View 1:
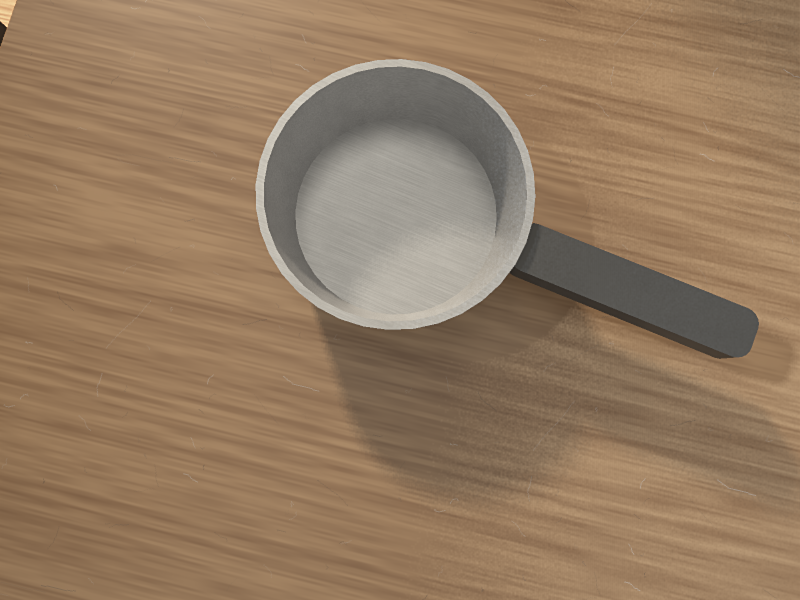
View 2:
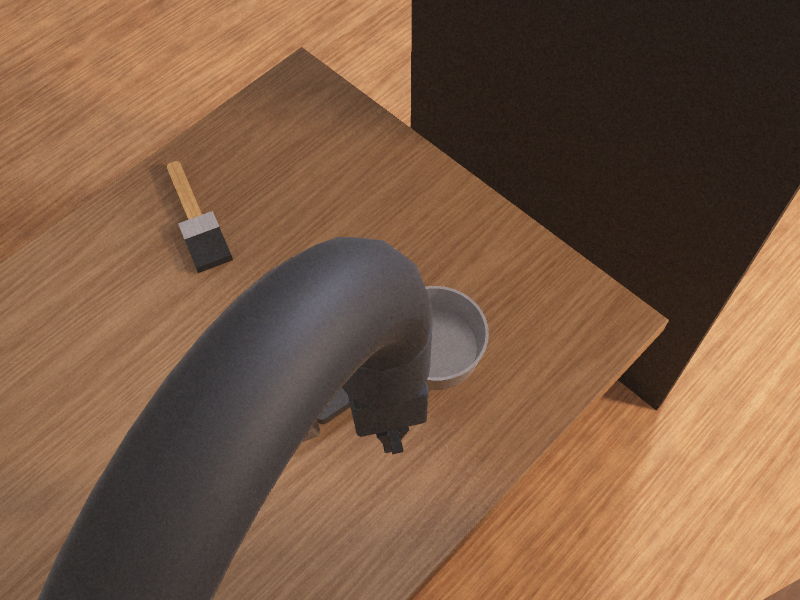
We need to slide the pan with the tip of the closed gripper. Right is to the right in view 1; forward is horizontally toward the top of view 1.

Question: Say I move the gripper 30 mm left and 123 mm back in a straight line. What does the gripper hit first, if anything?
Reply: Nothing
